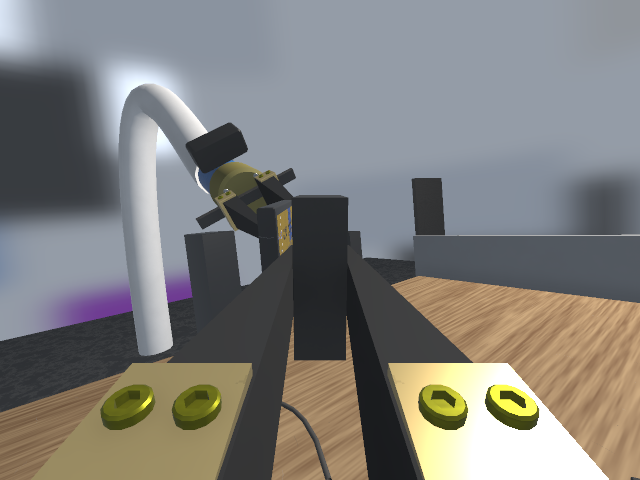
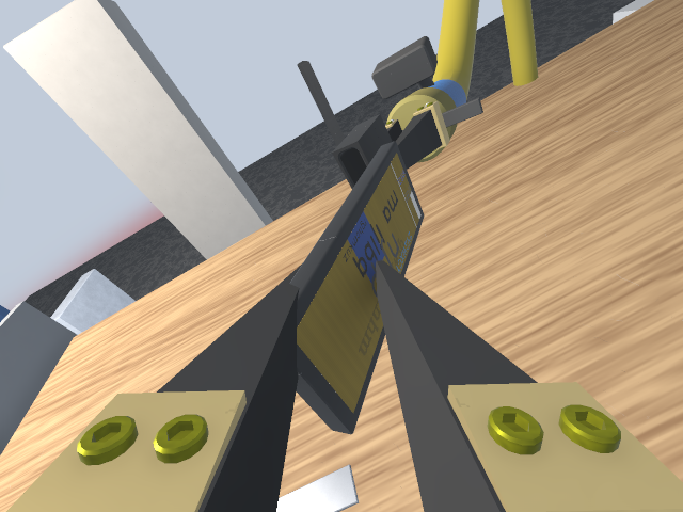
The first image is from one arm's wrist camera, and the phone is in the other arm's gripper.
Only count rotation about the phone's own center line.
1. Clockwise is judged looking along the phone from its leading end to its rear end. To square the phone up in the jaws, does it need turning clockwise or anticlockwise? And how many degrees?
anticlockwise, 26.6°
